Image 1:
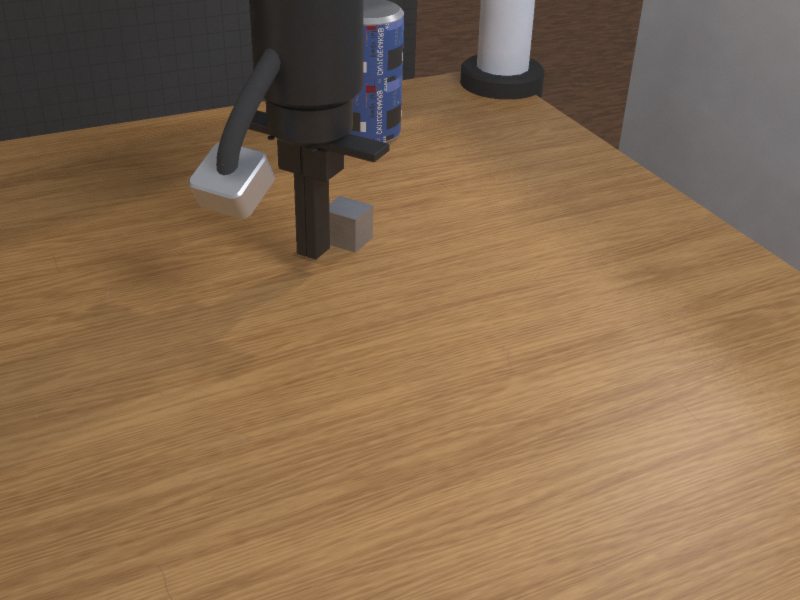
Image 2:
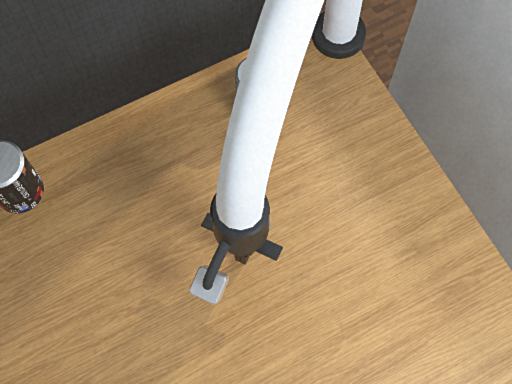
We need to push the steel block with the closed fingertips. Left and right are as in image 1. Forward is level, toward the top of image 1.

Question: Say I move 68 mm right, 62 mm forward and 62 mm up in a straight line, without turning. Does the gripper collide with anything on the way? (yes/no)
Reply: no
